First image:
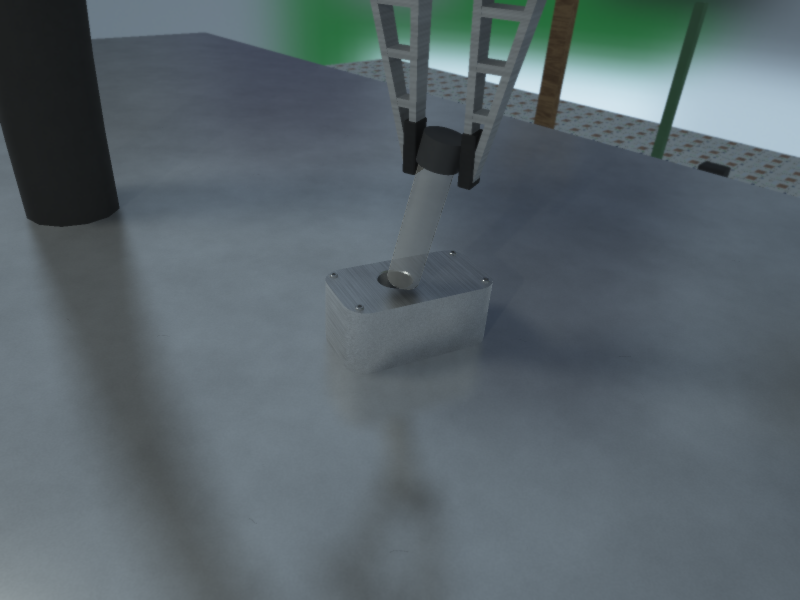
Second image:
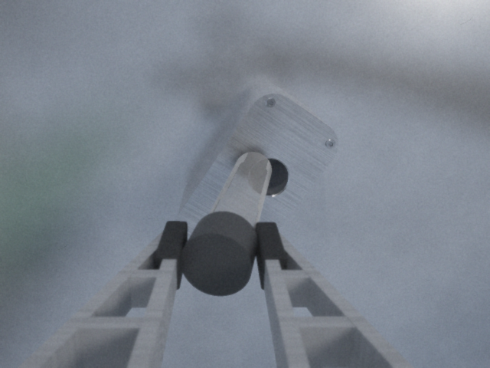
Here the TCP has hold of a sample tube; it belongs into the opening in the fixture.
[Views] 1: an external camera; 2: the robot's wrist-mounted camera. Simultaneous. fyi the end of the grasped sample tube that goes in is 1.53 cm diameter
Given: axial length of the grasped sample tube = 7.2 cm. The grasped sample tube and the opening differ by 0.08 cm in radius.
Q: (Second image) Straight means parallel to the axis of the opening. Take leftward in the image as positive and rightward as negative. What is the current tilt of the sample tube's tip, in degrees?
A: -11°
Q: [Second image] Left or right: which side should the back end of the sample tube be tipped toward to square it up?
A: Right
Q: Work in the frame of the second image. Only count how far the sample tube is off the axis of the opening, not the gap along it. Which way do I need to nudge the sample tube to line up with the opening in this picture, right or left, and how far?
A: Right, 5.4 mm
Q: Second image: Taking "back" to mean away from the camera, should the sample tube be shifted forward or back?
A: back
